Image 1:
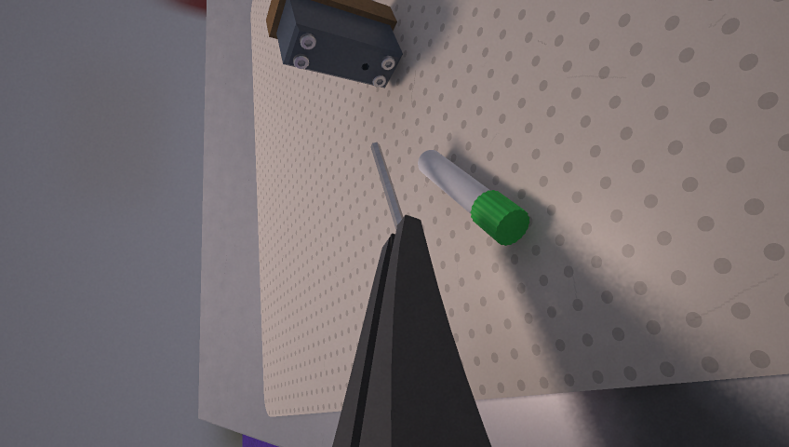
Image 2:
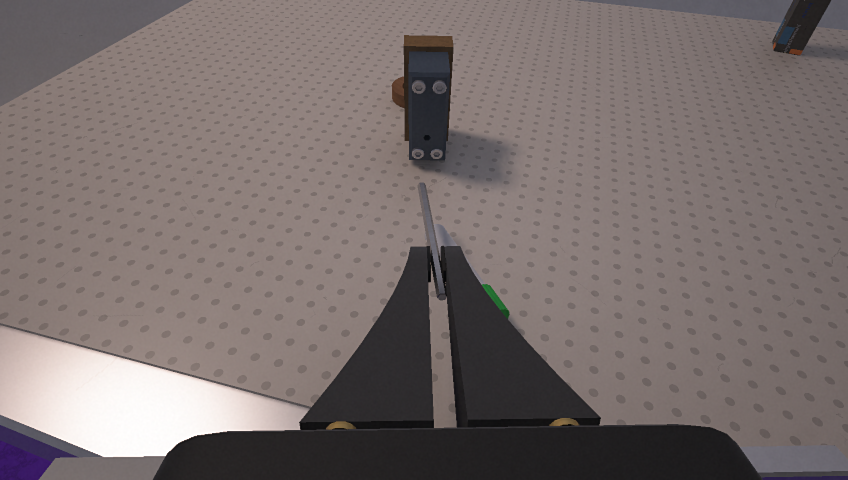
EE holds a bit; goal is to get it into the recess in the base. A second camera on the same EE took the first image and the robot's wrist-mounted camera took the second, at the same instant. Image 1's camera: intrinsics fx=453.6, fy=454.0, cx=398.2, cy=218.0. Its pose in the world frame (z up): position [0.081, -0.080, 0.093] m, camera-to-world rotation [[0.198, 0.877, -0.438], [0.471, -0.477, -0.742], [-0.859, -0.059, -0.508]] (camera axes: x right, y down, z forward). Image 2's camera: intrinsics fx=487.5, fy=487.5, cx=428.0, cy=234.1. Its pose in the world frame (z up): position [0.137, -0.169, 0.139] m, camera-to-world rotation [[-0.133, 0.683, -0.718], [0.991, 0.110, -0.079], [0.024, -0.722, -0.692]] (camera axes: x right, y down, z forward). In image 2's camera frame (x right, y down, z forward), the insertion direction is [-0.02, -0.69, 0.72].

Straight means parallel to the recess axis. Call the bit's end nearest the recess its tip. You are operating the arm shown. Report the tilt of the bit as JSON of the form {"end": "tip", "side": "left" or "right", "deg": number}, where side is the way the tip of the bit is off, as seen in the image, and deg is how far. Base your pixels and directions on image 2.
{"end": "tip", "side": "left", "deg": 5.5}

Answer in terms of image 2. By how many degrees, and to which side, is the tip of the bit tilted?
5.5° to the left
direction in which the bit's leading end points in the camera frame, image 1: [-0.23, -0.73, 0.65]
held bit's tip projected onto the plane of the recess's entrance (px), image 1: (349, 69)

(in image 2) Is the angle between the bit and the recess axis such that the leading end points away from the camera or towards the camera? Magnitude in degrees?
4.8 degrees away

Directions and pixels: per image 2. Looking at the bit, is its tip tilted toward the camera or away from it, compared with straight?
away
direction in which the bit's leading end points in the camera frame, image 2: [-0.11, -0.62, 0.77]
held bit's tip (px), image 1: (375, 145)
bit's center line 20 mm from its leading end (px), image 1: (387, 184)

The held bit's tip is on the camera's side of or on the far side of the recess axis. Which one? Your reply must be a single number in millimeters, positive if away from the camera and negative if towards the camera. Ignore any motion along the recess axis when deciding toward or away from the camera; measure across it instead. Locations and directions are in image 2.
-5.8

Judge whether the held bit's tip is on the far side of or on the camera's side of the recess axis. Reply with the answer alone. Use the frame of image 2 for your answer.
camera's side
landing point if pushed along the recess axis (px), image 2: (420, 126)
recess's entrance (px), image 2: (427, 137)
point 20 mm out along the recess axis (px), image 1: (377, 99)
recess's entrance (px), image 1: (365, 66)
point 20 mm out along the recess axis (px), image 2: (427, 163)

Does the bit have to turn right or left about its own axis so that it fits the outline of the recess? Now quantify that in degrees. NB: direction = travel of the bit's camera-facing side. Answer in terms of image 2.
Can't tell exactly from this view: probably between 15.0 degrees left and 16.0 degrees right. A closer look or another angle would help.
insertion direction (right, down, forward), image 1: [-0.27, -0.80, 0.54]

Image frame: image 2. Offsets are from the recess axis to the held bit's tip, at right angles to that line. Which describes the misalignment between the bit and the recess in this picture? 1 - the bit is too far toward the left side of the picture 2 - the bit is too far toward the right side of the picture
1

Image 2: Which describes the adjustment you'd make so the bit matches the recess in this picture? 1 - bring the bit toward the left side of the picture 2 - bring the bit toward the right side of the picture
2
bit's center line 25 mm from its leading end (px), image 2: (428, 224)
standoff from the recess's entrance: 42.6 mm
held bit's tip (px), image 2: (421, 185)
